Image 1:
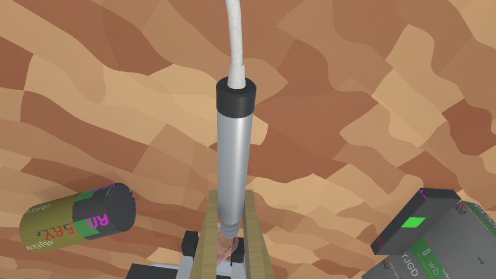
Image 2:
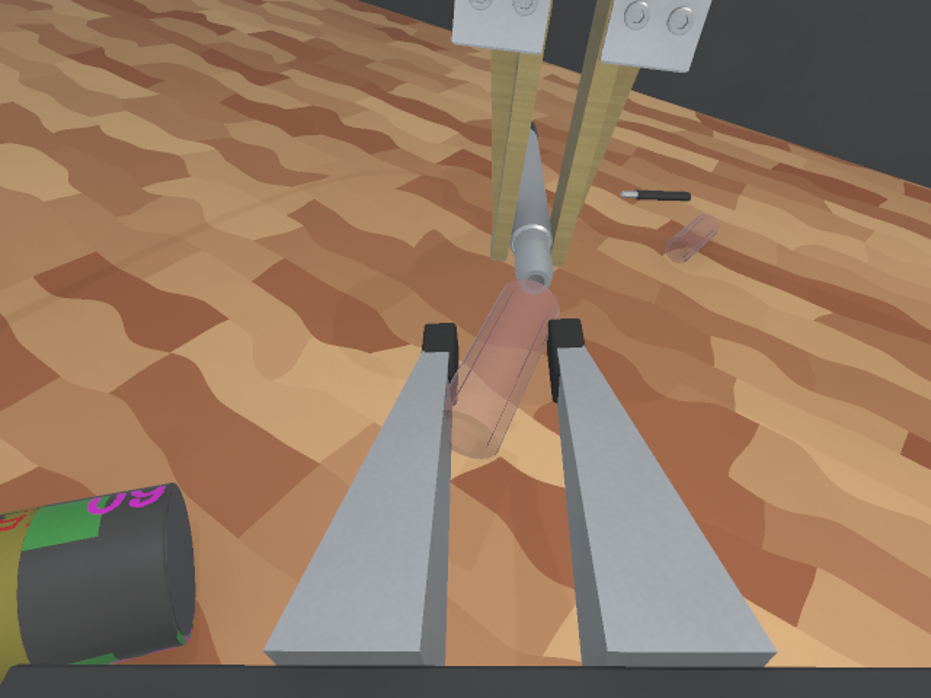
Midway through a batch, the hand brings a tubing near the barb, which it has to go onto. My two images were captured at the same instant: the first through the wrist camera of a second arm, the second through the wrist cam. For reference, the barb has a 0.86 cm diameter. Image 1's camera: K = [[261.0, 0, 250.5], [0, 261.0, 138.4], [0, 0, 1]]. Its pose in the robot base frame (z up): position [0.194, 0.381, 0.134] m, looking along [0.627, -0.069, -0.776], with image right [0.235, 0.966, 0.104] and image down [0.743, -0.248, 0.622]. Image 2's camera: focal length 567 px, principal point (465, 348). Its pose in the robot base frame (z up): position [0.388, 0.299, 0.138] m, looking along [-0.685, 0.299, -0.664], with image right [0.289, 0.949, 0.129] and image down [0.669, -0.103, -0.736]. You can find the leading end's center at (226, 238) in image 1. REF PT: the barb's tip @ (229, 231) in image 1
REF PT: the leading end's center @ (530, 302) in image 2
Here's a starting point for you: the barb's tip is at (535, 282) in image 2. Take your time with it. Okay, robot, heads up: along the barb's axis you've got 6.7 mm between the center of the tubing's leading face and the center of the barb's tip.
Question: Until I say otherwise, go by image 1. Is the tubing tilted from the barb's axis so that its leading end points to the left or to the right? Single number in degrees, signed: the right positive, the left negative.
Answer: 21
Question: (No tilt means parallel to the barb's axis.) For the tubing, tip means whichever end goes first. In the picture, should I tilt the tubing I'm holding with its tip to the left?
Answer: Yes
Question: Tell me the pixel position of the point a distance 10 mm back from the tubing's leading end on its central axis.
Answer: (218, 246)
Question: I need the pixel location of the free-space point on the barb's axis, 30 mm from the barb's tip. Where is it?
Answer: (228, 261)
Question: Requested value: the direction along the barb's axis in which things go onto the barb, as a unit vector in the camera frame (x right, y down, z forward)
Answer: [0.08, -0.75, -0.66]
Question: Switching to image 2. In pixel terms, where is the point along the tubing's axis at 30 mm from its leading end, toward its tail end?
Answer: (477, 407)
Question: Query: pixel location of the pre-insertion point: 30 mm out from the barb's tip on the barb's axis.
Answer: (545, 384)
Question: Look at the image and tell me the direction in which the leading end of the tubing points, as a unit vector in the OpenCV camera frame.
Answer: [0.39, -0.68, 0.63]
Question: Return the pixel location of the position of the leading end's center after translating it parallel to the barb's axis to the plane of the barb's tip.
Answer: (528, 283)
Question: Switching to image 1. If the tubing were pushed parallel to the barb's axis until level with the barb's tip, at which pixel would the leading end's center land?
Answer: (226, 231)
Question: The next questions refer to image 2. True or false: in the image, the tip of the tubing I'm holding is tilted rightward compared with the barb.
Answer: True
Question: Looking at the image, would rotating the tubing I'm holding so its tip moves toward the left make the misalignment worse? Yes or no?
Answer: No
